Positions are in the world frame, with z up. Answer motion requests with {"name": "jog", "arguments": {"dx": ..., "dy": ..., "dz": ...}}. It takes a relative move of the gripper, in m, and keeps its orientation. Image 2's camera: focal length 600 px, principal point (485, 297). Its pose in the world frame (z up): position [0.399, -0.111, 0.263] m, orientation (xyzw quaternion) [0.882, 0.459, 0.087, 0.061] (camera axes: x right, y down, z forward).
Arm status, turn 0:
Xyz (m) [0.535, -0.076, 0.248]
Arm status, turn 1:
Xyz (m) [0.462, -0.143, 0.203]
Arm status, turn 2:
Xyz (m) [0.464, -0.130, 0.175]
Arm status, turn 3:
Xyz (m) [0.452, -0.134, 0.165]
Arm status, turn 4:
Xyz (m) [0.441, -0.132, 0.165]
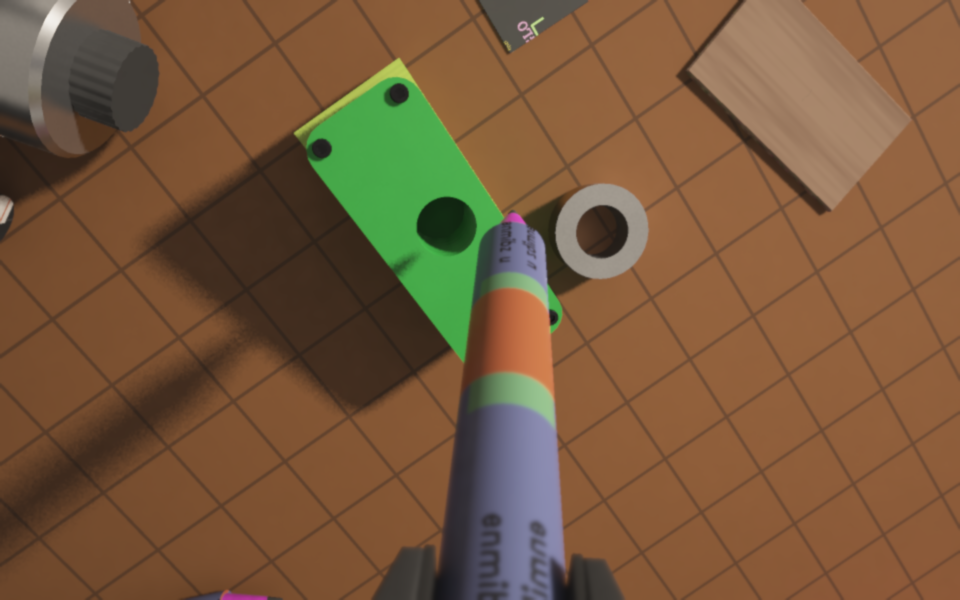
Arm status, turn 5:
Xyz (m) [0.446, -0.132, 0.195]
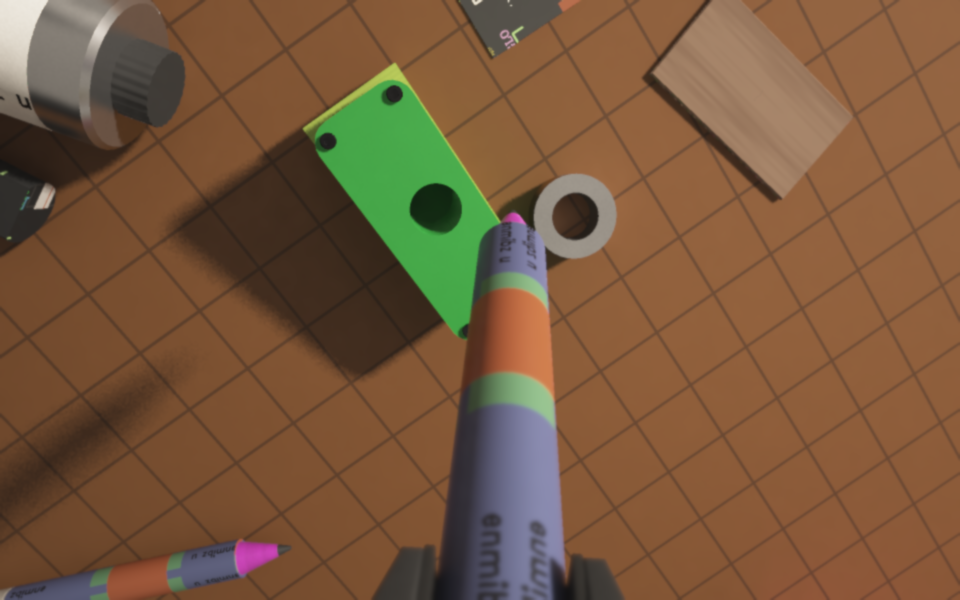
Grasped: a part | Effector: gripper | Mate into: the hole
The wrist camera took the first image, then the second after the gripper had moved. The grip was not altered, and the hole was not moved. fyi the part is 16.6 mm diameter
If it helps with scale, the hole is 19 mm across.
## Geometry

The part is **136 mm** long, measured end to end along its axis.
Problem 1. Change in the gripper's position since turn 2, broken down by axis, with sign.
[-0.018, -0.002, 0.020]
